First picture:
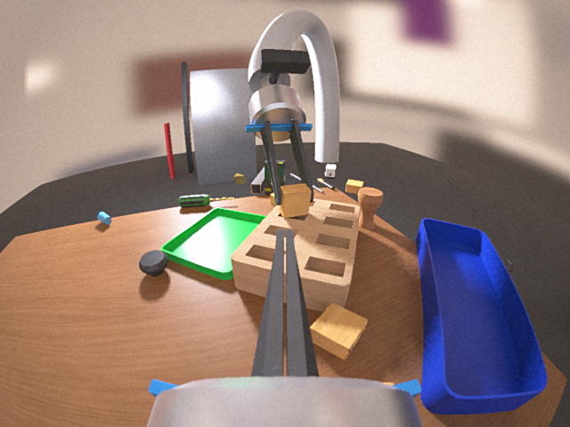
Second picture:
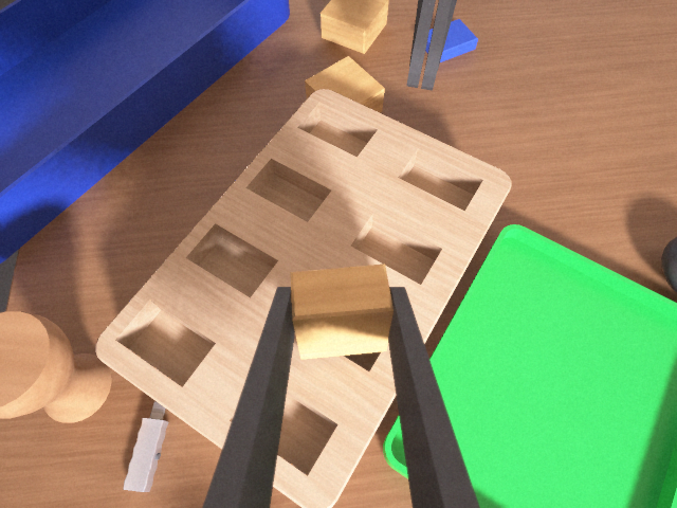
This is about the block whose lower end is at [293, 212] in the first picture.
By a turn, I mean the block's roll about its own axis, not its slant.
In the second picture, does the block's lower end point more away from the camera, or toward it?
away
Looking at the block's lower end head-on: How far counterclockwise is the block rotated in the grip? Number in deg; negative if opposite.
-6
